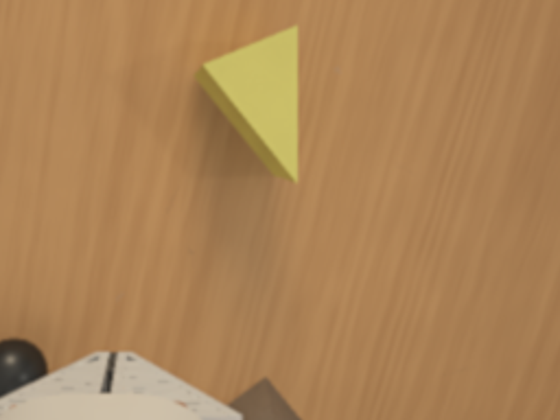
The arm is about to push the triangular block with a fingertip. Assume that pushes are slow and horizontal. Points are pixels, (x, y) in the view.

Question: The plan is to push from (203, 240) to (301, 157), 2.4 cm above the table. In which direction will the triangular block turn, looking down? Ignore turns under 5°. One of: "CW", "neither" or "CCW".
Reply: CCW
